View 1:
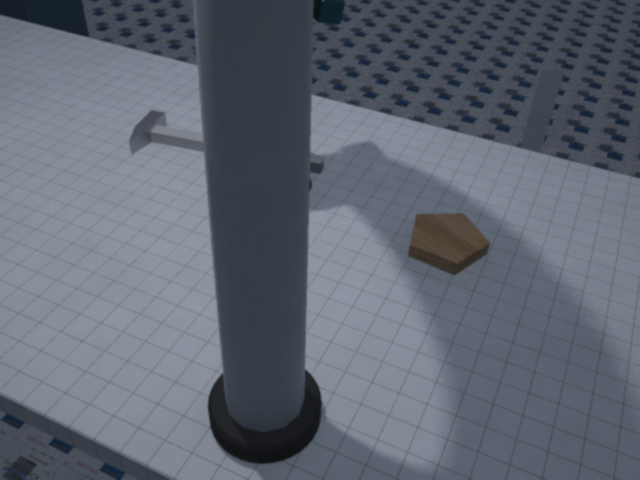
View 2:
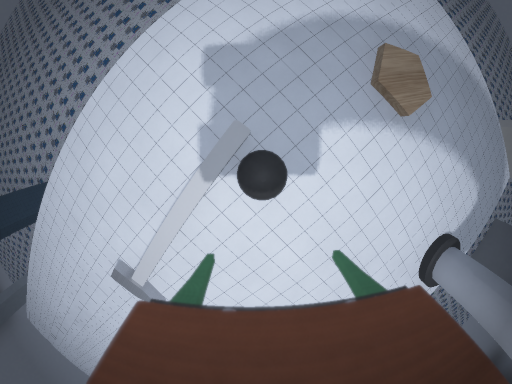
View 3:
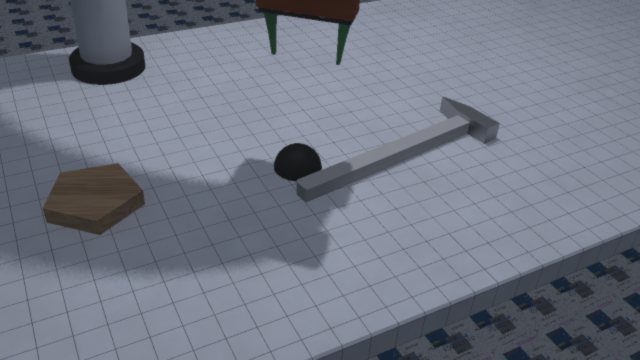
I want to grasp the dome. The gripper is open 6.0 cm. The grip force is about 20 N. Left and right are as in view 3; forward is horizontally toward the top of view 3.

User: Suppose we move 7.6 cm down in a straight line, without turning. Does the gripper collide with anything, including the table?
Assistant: No
